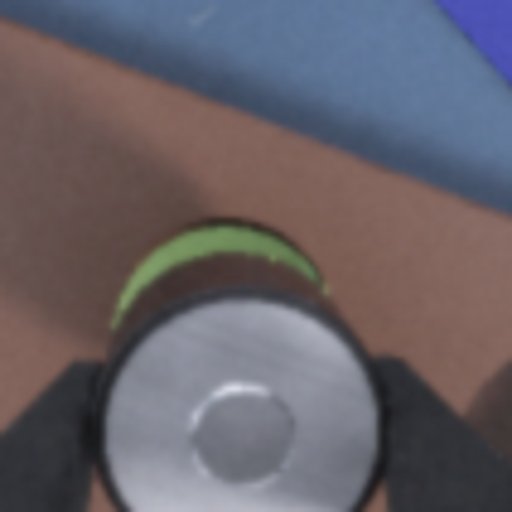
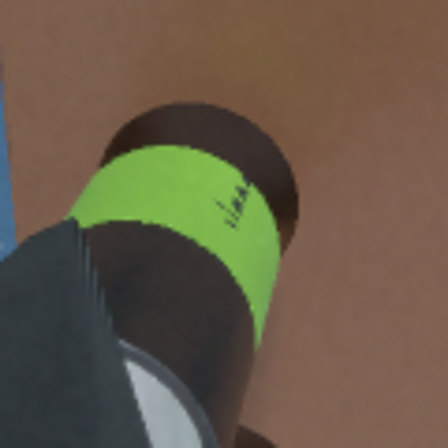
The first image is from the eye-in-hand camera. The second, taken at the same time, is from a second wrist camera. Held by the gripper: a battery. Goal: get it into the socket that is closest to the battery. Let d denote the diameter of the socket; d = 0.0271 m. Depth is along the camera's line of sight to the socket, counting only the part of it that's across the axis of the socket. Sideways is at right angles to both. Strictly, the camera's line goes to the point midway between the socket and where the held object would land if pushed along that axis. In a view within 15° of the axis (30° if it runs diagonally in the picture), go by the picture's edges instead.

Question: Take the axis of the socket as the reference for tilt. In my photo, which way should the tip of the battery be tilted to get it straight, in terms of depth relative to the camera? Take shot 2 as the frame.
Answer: Toward the camera

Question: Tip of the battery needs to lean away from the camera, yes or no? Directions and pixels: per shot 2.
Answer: No
